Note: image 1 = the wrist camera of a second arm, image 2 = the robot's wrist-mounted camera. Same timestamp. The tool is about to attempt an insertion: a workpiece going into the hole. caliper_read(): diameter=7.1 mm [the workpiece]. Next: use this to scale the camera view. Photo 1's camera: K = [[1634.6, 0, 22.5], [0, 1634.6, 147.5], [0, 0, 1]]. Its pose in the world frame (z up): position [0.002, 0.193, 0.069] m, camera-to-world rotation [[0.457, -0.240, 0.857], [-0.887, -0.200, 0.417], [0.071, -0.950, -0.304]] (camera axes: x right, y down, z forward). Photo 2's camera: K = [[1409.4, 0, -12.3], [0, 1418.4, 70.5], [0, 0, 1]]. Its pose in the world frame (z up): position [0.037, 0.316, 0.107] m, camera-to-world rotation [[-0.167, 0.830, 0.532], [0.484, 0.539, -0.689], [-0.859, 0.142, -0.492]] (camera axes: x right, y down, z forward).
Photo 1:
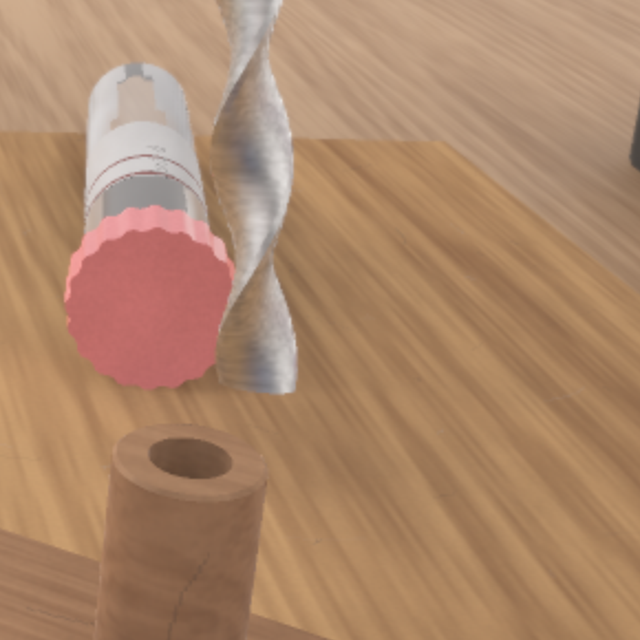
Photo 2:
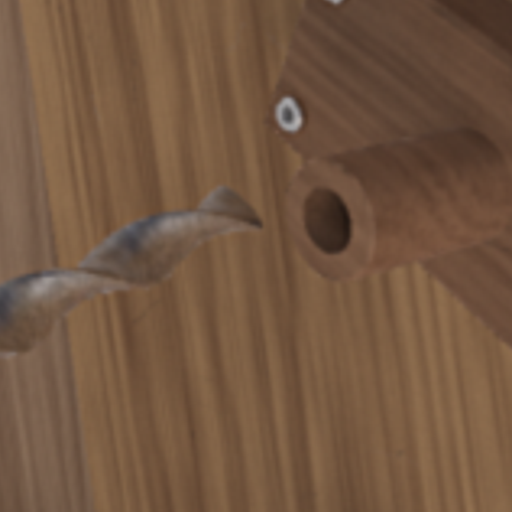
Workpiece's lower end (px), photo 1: (256, 385)
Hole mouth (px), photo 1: (190, 457)
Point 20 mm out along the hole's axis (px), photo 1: (214, 249)
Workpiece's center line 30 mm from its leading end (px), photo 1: (249, 41)
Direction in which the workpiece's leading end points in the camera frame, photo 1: [0.05, 0.98, 0.18]
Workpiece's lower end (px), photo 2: (238, 207)
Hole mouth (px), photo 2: (326, 220)
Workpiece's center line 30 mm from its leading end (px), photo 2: (33, 308)
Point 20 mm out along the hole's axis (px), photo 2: (184, 258)
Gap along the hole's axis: 9 mm
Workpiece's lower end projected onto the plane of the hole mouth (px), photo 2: (296, 193)
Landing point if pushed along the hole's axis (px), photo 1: (245, 473)

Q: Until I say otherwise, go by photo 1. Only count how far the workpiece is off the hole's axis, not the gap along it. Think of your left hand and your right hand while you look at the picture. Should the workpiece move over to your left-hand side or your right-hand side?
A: It should move over to the left-hand side.

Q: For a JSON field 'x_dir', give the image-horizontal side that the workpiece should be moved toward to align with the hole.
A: left

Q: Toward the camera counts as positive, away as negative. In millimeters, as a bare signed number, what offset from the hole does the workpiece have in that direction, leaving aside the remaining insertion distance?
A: 1

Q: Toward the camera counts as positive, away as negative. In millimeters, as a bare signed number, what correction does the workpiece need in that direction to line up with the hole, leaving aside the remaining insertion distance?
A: -1

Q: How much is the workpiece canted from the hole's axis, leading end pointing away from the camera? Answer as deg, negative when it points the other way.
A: -5.9

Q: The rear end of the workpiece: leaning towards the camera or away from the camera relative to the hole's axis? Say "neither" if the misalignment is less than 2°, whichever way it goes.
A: Away

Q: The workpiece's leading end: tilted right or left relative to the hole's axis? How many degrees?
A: Right, 7.8°

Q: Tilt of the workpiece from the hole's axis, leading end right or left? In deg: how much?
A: Right, 7.8°
